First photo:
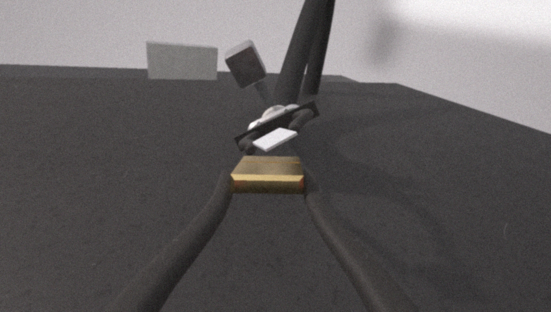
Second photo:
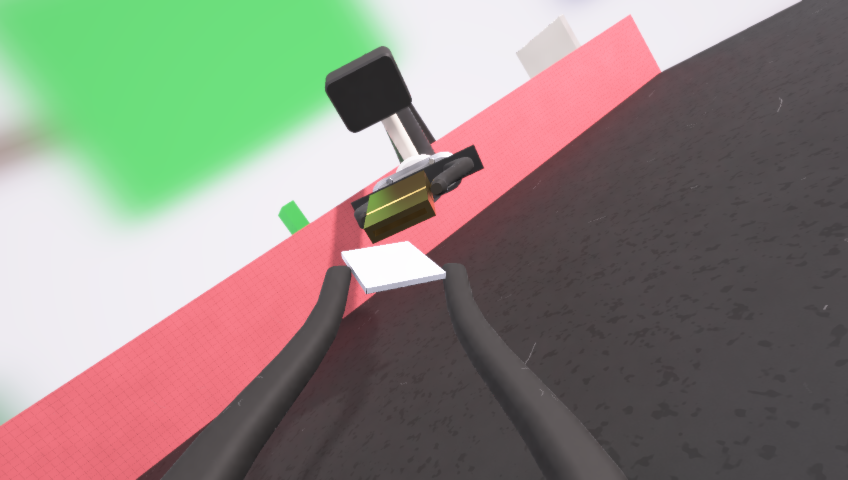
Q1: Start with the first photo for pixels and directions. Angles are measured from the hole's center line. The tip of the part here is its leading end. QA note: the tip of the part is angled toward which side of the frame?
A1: Right
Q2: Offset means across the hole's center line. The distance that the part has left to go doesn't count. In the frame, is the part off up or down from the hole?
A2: up
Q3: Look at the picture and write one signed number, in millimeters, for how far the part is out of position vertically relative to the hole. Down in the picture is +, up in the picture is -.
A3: -7.5 mm
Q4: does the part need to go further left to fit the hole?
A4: yes
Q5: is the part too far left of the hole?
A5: no
